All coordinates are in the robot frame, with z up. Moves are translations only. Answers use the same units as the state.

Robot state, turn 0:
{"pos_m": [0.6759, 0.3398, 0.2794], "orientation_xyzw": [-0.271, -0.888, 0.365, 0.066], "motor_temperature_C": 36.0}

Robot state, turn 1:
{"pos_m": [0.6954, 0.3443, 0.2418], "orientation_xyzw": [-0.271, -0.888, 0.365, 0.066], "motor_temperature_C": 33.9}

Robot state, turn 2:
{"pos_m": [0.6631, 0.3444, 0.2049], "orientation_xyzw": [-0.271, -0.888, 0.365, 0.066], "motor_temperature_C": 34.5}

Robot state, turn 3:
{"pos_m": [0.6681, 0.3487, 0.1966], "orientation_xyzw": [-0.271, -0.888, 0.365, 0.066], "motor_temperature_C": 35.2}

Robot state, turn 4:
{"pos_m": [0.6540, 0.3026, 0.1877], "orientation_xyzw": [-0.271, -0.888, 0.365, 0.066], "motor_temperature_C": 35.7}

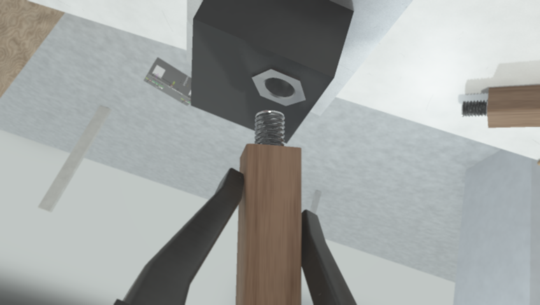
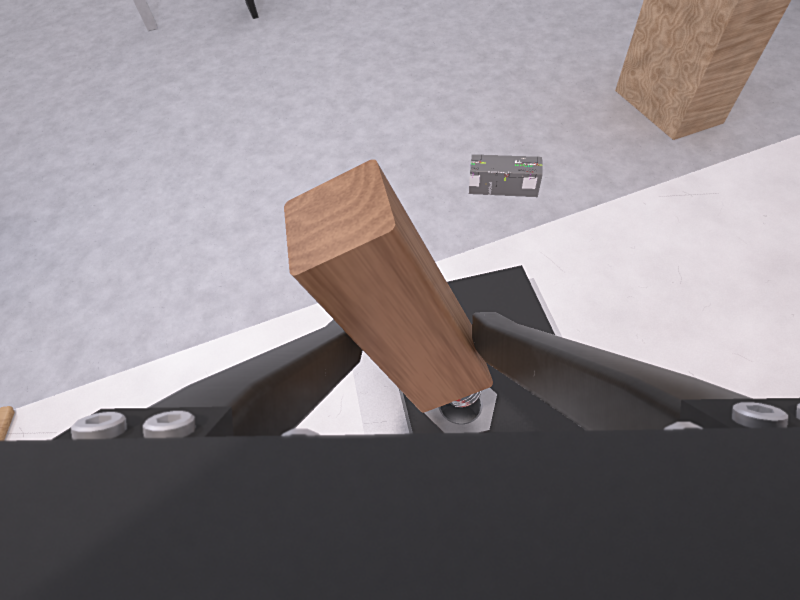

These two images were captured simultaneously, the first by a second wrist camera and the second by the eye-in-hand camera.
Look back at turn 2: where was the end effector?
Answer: [0.6631, 0.3444, 0.2049]

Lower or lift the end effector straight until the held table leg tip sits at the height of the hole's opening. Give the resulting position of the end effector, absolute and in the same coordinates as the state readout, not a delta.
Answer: [0.6540, 0.3026, 0.1682]

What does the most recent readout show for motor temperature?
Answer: 35.7 C
